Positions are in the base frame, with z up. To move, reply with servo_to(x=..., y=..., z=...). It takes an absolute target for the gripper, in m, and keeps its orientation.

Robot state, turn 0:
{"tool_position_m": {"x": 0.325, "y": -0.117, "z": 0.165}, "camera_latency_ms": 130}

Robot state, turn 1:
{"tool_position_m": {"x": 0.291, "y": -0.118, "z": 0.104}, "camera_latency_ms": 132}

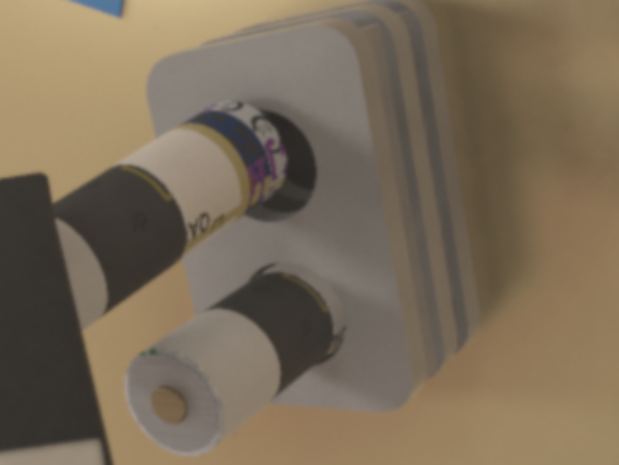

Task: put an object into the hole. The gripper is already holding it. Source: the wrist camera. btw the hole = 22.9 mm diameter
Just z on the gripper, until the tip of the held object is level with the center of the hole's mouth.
servo_to(x=0.291, y=-0.118, z=0.100)

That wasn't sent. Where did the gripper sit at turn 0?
{"x": 0.325, "y": -0.117, "z": 0.165}

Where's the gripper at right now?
{"x": 0.291, "y": -0.118, "z": 0.104}
